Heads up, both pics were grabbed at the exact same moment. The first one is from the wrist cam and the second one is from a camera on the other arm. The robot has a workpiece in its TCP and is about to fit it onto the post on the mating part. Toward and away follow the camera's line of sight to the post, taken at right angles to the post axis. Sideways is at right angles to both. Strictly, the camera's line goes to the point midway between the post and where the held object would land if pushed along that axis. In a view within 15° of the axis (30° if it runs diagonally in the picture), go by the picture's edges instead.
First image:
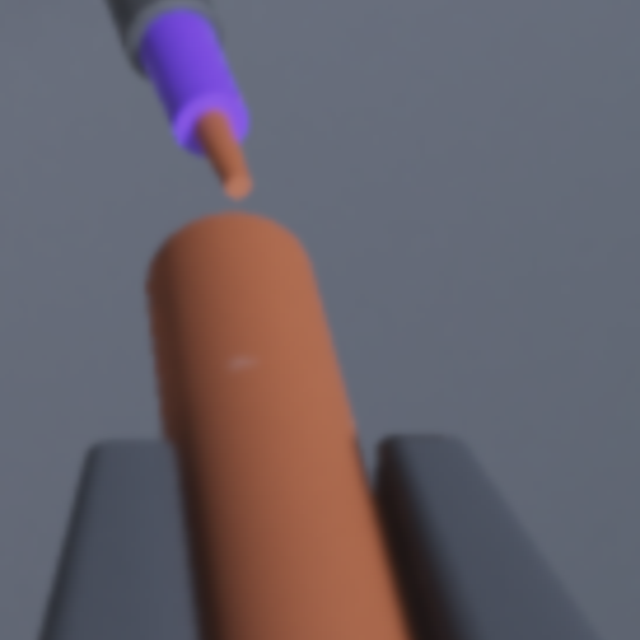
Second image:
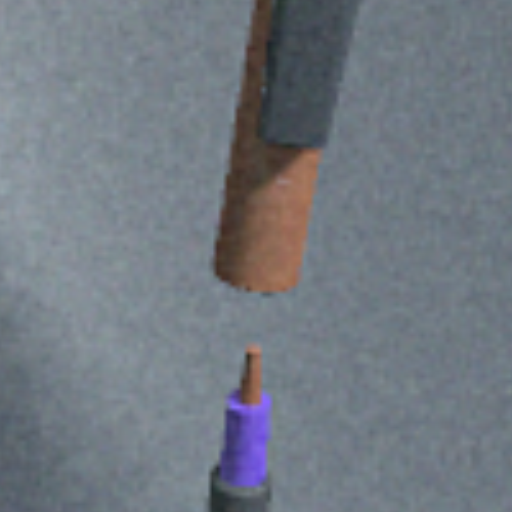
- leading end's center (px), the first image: (228, 283)
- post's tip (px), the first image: (238, 186)
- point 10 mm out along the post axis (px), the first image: (274, 268)
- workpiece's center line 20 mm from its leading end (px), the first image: (266, 478)
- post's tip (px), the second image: (254, 349)
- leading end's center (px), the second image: (255, 275)
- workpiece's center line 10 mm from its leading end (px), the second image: (266, 207)
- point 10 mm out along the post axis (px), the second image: (260, 288)
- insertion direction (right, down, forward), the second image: [-0.07, 0.76, 0.64]
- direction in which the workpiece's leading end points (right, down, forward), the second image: [-0.14, 0.84, 0.53]
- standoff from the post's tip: 10.0 mm
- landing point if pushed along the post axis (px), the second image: (249, 336)
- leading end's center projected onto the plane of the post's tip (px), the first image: (195, 200)

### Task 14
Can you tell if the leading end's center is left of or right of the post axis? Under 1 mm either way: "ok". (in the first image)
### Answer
left

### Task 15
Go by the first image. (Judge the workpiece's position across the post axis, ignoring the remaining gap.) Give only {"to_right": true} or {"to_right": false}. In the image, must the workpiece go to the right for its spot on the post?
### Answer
{"to_right": true}

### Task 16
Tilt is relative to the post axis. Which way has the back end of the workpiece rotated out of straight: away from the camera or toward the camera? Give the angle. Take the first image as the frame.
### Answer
Toward the camera, 6°

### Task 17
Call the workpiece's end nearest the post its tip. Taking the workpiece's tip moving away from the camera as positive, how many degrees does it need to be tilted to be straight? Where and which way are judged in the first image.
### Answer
-6°

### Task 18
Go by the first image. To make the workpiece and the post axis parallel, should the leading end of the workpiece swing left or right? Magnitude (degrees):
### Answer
6 degrees left

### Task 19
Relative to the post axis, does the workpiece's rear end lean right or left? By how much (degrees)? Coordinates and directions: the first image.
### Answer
6 degrees left

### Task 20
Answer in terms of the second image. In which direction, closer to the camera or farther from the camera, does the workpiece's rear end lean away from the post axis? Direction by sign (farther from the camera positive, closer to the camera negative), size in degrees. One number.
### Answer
+8

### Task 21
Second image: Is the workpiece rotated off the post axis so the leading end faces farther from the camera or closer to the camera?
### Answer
closer
